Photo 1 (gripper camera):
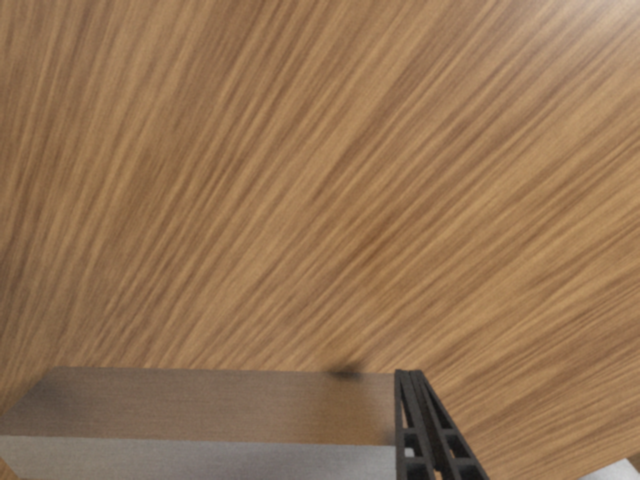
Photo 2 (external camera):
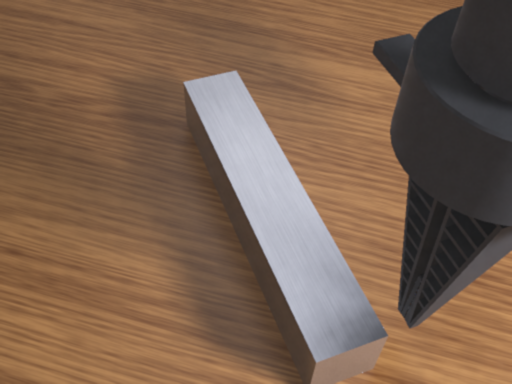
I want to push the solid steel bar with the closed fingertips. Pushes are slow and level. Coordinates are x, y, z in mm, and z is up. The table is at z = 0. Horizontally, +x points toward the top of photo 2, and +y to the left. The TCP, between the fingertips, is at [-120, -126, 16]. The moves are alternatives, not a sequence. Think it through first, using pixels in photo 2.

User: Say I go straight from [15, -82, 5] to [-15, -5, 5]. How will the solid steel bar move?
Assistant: Center of mass: [266, 207]
Path: [292, 120] to [157, 154]
Looking along the push, its line passes 64 mm right of the center of mass.
Pushing on the right turns it counterclockwise.
Answer: It slides, and turns counterclockwise by about 30° (seen from above).

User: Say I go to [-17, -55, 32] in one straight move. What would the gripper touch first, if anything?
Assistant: Path of the gripper's tip: [407, 317] to [247, 122]
Height above the table: 16 mm to 32 mm
After 74 mm, a finger hits the solid steel bar at [305, 192].
Answer: The solid steel bar
